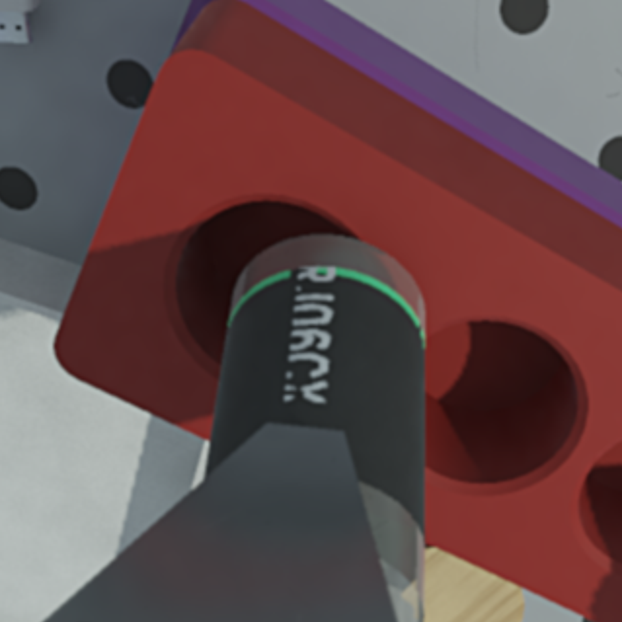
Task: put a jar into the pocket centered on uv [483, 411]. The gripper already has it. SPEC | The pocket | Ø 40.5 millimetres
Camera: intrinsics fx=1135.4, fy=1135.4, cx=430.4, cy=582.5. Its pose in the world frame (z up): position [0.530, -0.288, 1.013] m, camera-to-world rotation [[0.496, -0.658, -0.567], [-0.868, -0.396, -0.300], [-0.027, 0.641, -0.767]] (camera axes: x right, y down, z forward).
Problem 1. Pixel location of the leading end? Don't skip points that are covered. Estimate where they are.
(329, 310)
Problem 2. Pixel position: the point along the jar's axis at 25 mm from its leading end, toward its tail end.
(322, 398)
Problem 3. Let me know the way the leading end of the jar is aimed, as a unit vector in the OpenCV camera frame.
[0.00, -0.79, 0.61]
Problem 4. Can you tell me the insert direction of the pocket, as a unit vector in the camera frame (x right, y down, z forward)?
[0.03, -0.64, 0.77]
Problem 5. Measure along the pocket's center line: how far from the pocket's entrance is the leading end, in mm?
5 mm
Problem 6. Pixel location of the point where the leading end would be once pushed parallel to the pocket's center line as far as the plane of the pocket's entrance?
(332, 298)
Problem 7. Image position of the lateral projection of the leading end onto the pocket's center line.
(483, 423)
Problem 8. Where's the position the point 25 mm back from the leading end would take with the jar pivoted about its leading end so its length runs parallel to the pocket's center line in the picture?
(316, 373)
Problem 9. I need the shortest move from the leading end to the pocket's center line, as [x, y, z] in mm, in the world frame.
[-6.7, -39.5, 0.0]
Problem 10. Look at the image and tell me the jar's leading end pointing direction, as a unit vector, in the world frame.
[0.17, 0.13, -0.98]
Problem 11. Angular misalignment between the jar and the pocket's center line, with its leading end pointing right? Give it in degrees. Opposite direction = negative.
-2.7
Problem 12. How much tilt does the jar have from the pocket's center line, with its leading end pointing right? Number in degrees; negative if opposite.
-2.7
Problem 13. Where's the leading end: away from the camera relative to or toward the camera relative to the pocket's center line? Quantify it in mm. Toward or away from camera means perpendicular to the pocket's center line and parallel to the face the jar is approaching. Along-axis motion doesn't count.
Toward, 23 mm
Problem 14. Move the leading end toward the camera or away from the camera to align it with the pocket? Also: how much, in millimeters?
Away, 23 mm
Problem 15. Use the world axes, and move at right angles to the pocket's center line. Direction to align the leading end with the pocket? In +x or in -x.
-x
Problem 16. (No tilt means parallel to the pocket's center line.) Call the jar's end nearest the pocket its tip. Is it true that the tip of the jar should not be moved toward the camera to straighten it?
Yes
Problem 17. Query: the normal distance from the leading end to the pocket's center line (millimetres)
40 mm
